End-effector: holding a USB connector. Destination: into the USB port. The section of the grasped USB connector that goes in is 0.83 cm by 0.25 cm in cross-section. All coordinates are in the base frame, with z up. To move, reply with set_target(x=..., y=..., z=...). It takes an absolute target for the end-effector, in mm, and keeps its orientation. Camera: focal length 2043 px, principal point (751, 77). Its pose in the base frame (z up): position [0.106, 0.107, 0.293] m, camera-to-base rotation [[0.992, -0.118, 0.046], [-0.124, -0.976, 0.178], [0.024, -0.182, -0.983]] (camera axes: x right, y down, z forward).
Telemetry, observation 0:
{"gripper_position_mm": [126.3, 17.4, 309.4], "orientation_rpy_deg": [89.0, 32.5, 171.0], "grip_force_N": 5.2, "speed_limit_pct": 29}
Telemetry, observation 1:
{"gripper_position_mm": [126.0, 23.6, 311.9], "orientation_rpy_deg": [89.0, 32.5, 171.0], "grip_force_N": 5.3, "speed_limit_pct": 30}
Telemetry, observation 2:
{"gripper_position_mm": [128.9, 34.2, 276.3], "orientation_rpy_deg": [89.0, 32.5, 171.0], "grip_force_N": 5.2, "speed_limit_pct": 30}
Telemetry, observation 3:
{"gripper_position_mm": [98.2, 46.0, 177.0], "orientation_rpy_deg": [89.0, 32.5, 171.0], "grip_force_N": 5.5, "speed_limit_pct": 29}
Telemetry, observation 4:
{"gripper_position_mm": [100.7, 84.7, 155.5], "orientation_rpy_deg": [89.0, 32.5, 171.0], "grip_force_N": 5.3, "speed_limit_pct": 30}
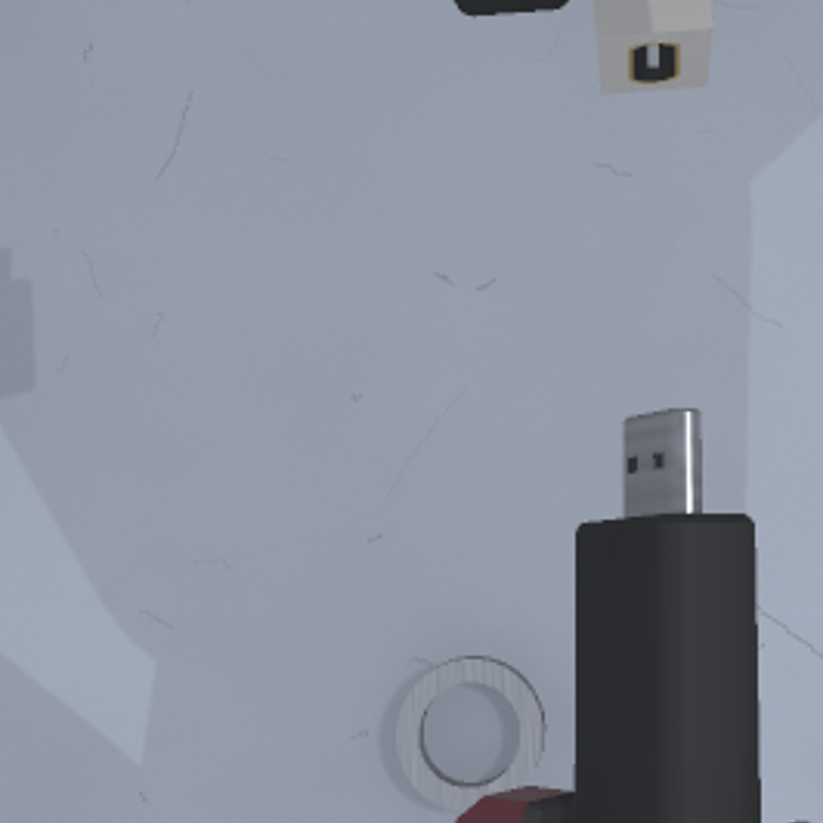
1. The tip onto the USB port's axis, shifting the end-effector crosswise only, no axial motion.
set_target(x=102.2, y=85.1, z=159.3)
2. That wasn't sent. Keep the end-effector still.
set_target(x=100.7, y=84.7, z=155.5)
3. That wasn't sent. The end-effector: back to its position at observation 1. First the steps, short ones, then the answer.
Now at [100.7, 84.7, 155.5]
Move by [25.3, -61.1, 156.4]
x: 100.7 + 25.3 = 126.0
y: 84.7 - 61.1 = 23.6
z: 155.5 + 156.4 = 311.9
=> set_target(x=126.0, y=23.6, z=311.9)
